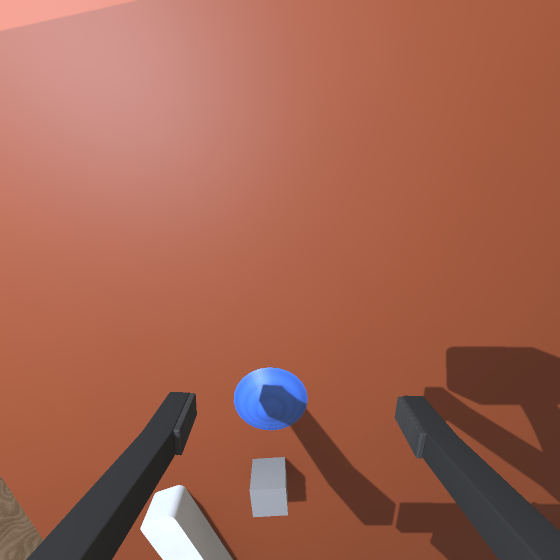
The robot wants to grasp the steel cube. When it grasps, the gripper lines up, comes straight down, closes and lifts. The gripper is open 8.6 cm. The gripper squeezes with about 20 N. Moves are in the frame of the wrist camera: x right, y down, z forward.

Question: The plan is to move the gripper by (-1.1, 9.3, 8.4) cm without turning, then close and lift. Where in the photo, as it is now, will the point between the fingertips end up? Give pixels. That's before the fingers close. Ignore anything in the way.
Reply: (274, 483)

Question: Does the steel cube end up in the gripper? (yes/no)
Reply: yes

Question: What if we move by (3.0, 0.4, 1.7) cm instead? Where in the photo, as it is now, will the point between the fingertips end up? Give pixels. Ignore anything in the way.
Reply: (355, 398)

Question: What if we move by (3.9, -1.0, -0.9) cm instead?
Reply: (396, 391)

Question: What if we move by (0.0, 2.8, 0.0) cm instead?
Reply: (296, 469)

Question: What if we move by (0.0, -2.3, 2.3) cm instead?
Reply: (294, 339)

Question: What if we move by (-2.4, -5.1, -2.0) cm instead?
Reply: (234, 288)

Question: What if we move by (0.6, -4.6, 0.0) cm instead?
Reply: (310, 299)
